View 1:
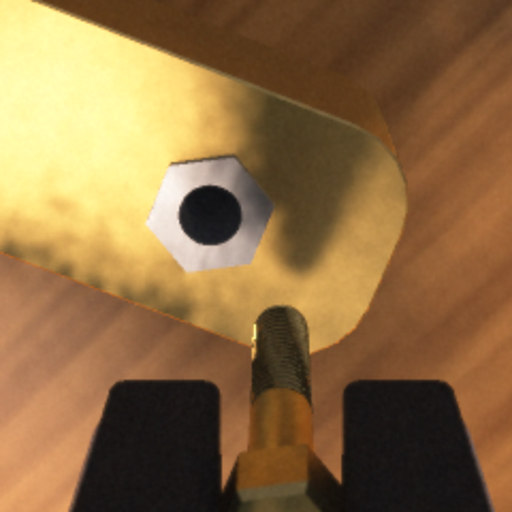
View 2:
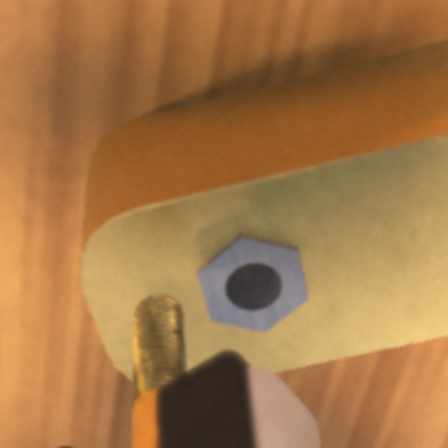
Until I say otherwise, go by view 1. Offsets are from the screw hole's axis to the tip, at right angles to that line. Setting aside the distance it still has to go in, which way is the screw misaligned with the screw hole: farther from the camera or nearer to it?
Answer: Farther
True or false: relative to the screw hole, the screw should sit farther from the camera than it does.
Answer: False
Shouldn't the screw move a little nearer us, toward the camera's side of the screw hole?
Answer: Yes
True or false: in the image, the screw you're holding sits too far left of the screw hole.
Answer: False
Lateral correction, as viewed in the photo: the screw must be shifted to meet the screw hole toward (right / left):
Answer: Left
